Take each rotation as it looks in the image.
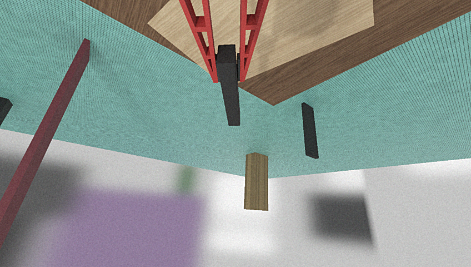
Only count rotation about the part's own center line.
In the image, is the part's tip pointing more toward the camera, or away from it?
away
